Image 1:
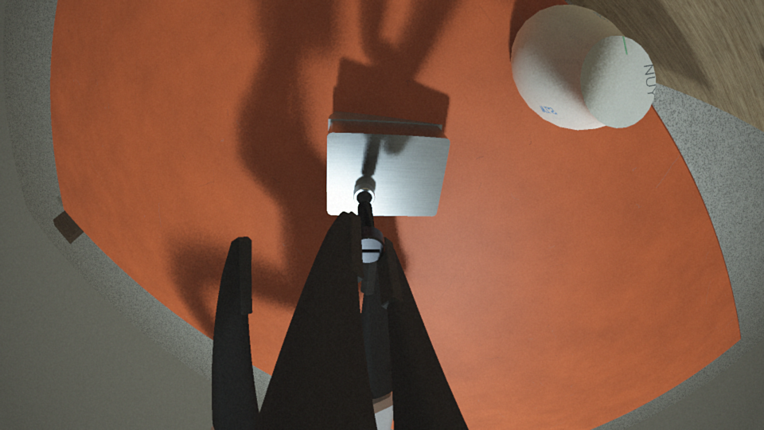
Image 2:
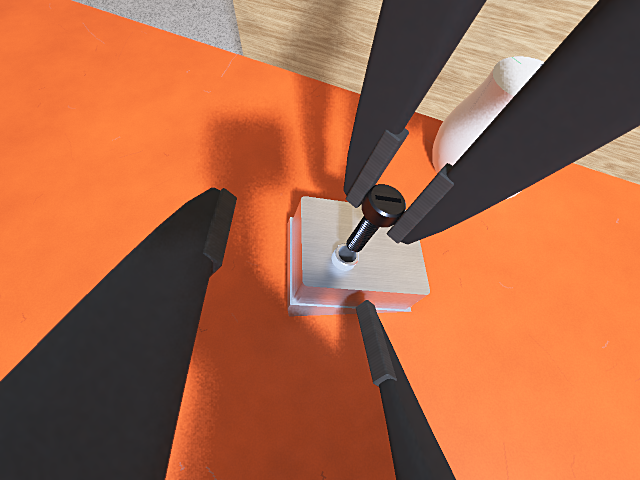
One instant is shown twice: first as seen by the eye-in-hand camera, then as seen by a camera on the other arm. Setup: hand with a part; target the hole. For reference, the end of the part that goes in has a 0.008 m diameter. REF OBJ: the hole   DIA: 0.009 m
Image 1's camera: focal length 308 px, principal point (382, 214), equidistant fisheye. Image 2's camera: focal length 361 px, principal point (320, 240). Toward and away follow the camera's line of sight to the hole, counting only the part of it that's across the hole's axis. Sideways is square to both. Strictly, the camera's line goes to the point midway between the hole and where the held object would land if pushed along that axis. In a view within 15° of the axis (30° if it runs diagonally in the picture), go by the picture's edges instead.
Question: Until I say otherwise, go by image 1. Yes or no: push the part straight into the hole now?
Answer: Yes. It's lined up and straight, so guide it straight in.
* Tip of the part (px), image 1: (364, 206)
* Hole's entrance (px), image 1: (364, 197)
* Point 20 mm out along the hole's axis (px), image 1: (365, 218)
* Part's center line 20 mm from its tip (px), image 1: (366, 229)
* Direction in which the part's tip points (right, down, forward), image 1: [-0.08, -0.56, 0.83]
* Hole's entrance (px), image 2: (347, 253)
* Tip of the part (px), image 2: (354, 245)
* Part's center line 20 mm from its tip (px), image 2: (371, 221)
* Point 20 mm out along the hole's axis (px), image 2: (363, 232)
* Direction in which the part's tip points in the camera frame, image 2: [-0.28, 0.49, 0.83]
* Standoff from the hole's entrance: 9 mm
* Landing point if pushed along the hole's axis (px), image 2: (347, 254)
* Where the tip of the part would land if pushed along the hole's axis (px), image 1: (364, 198)
